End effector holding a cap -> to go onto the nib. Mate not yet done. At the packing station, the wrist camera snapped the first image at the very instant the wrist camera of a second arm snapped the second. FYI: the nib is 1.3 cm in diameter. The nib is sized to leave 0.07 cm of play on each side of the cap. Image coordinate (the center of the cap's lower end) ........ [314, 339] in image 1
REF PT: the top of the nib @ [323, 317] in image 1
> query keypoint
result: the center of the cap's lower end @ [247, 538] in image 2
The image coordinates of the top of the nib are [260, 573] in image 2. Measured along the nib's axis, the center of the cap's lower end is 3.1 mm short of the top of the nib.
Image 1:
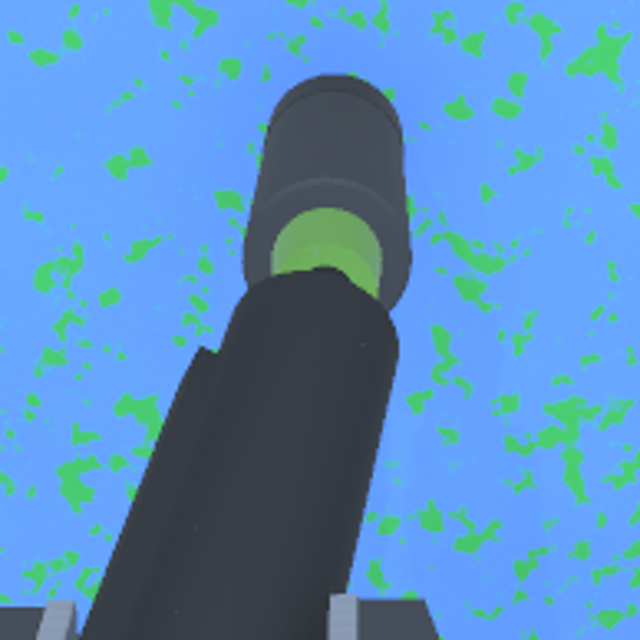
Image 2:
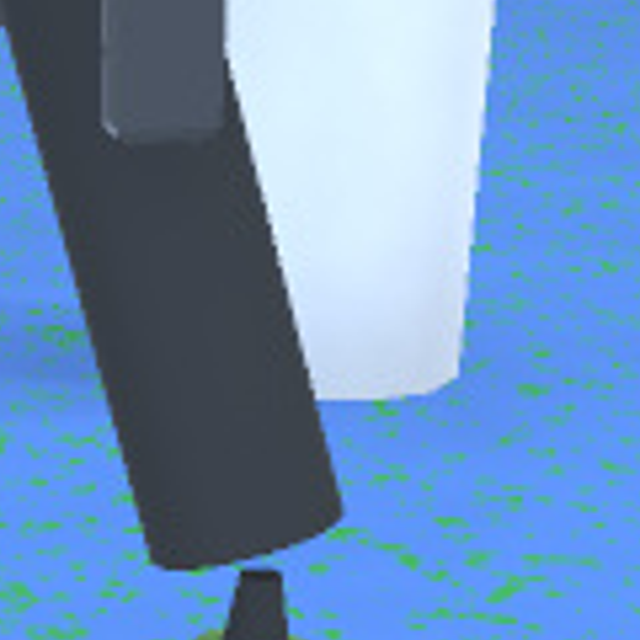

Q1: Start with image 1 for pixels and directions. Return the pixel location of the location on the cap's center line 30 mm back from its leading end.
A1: [252, 550]
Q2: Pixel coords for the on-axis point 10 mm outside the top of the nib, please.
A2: [320, 353]
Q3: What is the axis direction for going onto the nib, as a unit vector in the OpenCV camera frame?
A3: [-0.03, -0.20, 0.98]
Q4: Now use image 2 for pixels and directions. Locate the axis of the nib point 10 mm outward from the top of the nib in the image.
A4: [269, 468]
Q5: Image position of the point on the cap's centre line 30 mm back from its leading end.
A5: [163, 219]
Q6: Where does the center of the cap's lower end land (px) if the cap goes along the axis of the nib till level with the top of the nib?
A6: [245, 570]
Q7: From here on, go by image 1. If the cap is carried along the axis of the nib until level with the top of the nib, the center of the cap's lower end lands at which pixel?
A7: [315, 328]
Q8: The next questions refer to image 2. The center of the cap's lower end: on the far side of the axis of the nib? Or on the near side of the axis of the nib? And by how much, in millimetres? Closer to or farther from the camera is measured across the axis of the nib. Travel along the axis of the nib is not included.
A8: Far side, 1 mm
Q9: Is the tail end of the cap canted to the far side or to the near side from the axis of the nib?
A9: Far side
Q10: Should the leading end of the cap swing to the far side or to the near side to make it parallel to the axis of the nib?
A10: Far side
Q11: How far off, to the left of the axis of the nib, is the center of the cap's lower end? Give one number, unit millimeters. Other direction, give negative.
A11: 1
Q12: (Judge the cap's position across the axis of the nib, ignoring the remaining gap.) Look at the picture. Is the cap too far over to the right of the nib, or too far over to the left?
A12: left
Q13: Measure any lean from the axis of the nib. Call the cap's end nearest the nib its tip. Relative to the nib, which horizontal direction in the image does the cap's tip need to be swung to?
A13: Left
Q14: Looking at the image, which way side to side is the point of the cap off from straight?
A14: Right
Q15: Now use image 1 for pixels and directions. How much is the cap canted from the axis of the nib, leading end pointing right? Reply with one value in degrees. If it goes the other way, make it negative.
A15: 8
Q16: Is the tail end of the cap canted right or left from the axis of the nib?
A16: Left
